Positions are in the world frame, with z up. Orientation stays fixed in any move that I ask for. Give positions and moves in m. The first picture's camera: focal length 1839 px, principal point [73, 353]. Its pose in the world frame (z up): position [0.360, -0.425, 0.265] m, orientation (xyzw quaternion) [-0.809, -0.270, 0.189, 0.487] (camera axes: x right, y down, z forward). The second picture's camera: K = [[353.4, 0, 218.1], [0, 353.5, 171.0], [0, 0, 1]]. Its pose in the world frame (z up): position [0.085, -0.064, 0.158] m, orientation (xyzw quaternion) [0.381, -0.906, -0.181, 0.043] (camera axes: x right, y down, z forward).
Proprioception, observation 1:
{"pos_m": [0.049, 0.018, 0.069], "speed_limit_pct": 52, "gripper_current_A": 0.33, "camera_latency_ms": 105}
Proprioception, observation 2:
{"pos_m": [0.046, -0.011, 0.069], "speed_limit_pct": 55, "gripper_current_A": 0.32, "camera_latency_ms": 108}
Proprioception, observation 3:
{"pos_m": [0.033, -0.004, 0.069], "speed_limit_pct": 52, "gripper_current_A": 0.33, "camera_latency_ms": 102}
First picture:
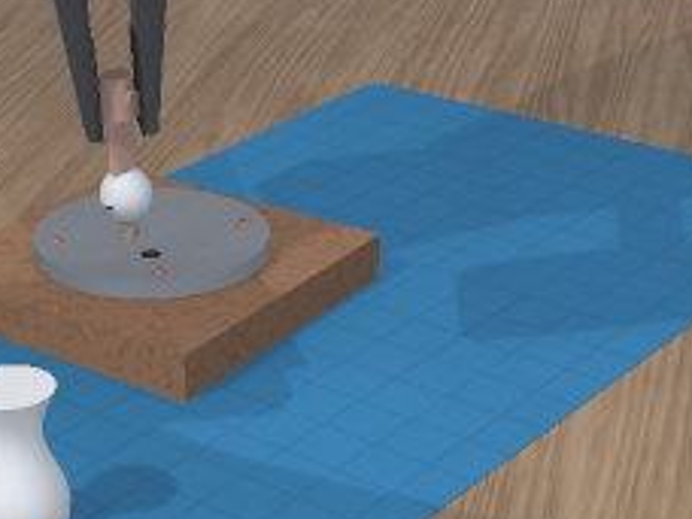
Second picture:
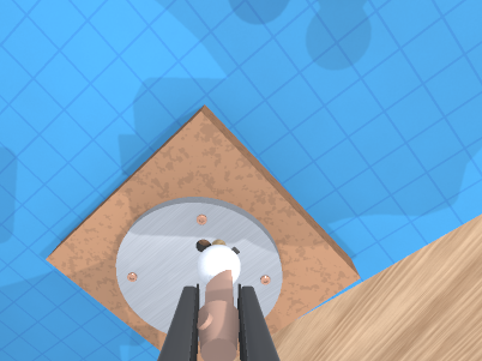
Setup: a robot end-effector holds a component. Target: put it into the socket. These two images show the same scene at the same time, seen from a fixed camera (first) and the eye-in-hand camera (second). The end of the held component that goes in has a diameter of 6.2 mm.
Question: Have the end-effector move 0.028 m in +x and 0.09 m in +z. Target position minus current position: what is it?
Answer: [0.028, 0.000, 0.090]
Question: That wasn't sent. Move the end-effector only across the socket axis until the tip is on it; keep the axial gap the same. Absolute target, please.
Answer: [0.033, 0.006, 0.069]
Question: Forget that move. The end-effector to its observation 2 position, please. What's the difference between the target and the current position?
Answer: [0.013, -0.007, 0.000]
